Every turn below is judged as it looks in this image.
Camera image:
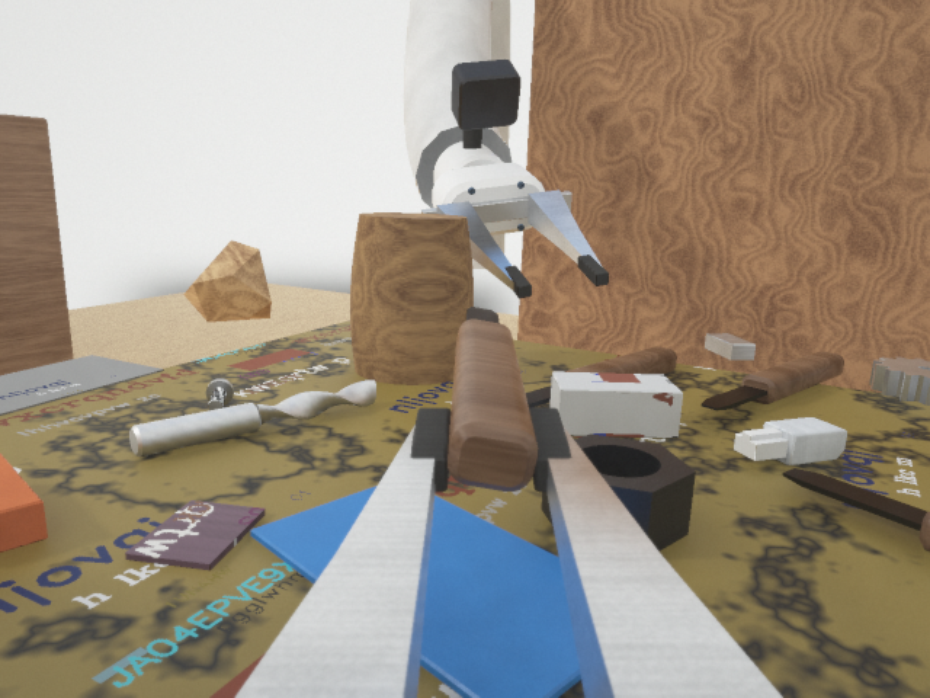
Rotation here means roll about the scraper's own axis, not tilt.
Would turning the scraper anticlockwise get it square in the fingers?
yes

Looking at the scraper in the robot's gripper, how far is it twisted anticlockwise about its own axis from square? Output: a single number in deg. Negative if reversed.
-10
